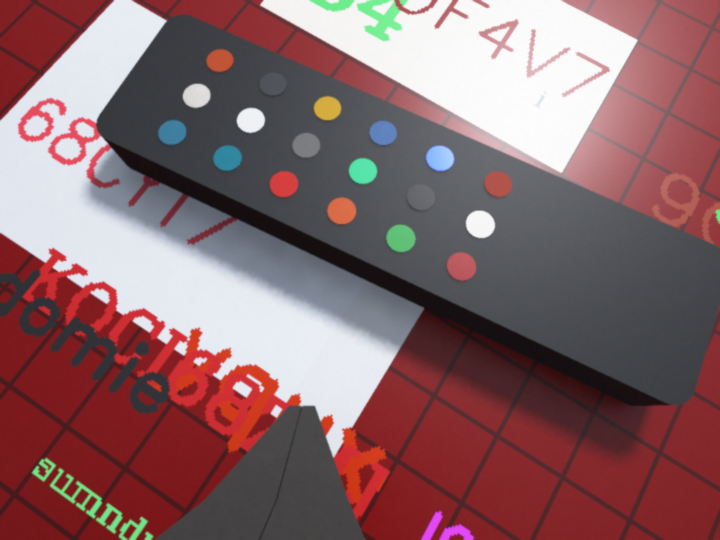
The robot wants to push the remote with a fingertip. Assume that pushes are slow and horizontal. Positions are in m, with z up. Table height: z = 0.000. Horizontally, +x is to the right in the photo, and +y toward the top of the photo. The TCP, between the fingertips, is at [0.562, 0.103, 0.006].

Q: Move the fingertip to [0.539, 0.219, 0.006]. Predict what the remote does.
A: It slides, and turns clockwise by about 30° (seen from above).
